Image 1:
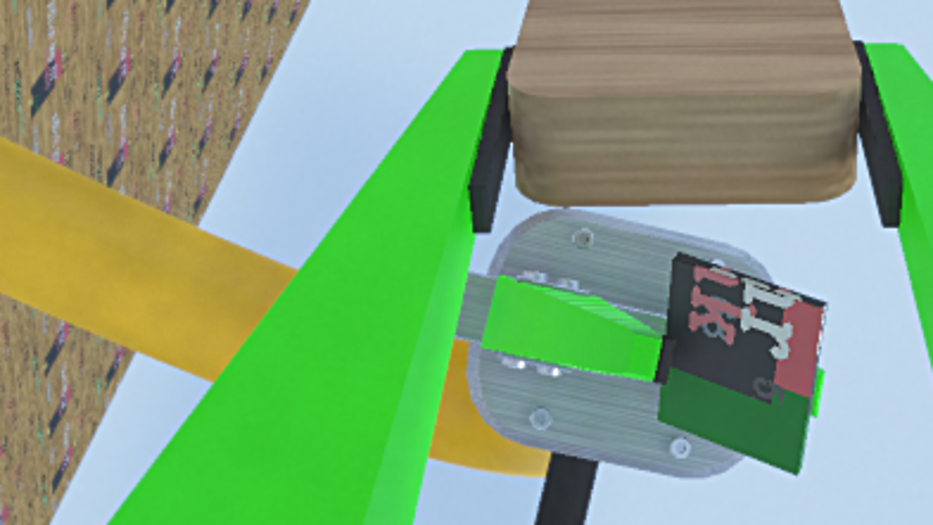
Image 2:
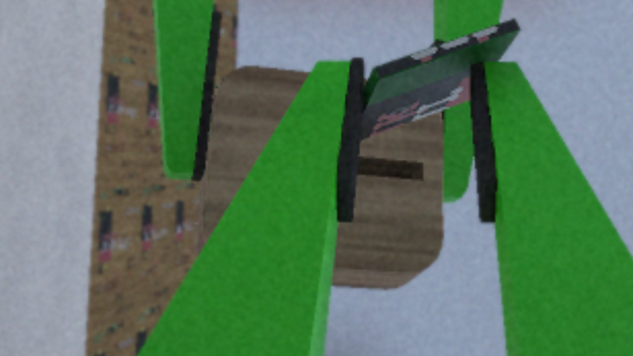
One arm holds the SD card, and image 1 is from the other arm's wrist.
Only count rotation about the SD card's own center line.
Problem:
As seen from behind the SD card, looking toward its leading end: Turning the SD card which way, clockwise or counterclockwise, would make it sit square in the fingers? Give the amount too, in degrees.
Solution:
24 deg clockwise

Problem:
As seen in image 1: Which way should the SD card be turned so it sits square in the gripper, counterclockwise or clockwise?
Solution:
counterclockwise

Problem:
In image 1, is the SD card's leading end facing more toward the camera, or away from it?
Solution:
toward

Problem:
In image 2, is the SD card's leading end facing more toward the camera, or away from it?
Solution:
away
